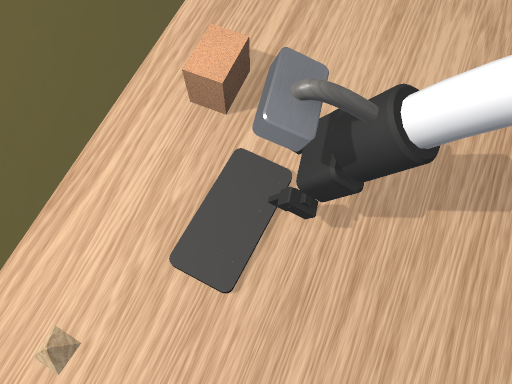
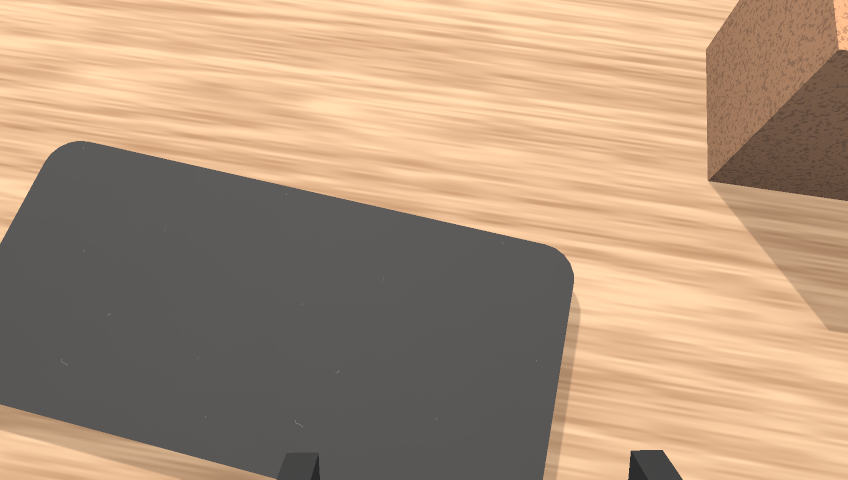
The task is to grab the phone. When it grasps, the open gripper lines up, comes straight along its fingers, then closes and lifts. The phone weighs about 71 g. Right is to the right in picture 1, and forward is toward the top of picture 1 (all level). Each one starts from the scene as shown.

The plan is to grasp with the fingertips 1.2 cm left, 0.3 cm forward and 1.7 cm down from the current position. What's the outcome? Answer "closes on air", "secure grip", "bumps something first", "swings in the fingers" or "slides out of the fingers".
bumps something first

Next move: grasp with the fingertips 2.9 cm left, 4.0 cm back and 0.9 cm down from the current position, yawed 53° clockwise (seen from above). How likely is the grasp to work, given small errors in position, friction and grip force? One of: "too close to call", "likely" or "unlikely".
unlikely

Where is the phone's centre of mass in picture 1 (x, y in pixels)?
(233, 216)

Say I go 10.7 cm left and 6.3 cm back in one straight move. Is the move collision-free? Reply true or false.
true

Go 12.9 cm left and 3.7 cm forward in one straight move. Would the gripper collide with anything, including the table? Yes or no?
No

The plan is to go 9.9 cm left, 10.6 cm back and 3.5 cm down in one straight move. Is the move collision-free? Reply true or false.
false
